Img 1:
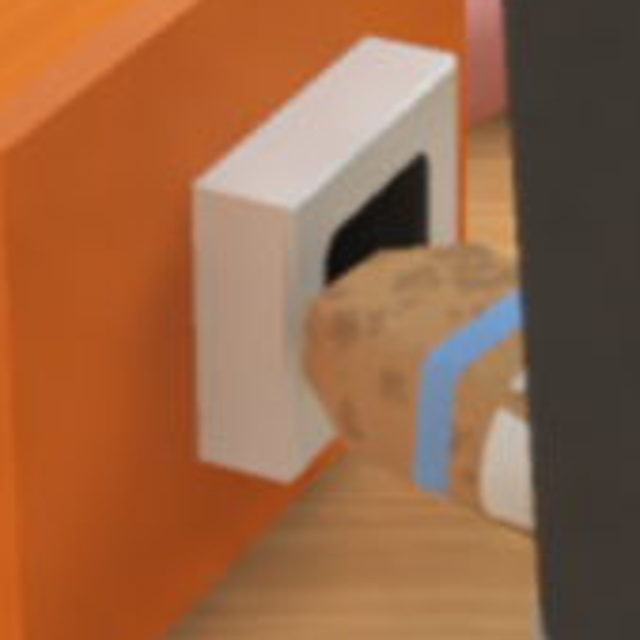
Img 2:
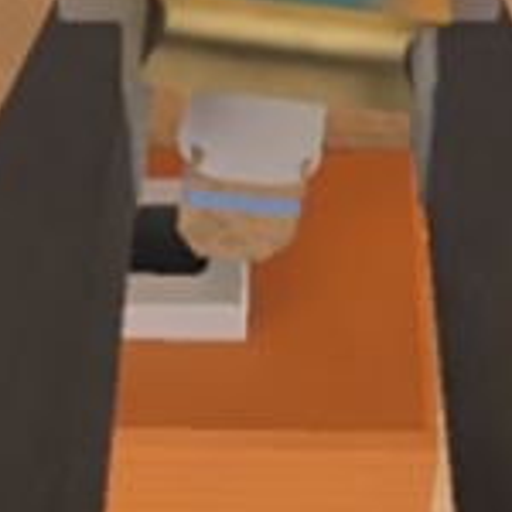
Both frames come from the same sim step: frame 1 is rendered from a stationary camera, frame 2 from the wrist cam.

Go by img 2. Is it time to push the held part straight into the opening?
Not yet. Swing the held part's back end 10° left and 4° towards the camera, pivoting on its tip. Move the held part 10 mm left and 4 mm away from the camera. Then push it straight in.

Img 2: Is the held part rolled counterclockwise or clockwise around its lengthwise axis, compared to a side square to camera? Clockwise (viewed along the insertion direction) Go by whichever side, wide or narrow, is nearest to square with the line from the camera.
counterclockwise
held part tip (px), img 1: [343, 313]
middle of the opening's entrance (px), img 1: [378, 265]
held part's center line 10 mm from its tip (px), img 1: [464, 369]
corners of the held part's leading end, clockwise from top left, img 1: [306, 301], [384, 248], [379, 325], [302, 379]
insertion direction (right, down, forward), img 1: [-0.91, -0.17, 0.37]
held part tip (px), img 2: [229, 240]
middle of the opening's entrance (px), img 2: [151, 238]
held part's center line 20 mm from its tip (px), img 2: [252, 131]
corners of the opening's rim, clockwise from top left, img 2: [99, 206], [209, 207], [204, 272], [90, 271]
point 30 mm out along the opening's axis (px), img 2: [133, 84]
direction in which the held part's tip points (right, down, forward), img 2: [-0.16, 0.75, 0.64]
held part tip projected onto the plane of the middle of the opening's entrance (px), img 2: [230, 253]
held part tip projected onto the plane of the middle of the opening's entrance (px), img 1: [306, 304]

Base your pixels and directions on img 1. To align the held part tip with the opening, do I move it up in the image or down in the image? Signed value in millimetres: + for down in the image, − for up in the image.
-4
